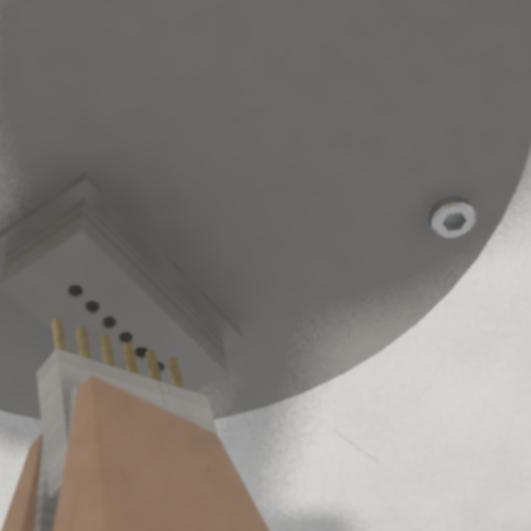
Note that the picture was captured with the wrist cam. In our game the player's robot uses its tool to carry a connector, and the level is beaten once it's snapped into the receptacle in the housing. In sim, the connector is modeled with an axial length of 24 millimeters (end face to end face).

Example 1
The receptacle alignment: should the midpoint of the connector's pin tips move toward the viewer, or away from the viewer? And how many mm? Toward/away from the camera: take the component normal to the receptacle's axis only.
Away, 4.3 mm

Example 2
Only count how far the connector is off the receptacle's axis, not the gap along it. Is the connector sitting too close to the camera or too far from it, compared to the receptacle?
Too close

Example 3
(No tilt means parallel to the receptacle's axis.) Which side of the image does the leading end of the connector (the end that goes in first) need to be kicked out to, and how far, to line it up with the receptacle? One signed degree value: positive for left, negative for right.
-9°

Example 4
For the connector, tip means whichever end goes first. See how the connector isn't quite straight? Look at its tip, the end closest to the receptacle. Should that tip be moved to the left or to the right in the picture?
Right

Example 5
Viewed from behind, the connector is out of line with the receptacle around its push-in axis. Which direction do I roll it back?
Clockwise

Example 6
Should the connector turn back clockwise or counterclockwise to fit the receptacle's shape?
clockwise

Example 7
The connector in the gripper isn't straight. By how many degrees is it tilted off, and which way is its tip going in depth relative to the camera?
6°, tip toward the camera
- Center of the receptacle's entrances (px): (117, 330)
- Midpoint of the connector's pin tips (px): (116, 342)
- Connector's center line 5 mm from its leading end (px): (122, 373)
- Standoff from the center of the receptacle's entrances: 7.0 mm
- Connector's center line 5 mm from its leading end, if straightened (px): (116, 370)
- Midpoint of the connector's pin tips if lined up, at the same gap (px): (117, 367)
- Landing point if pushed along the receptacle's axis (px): (116, 306)
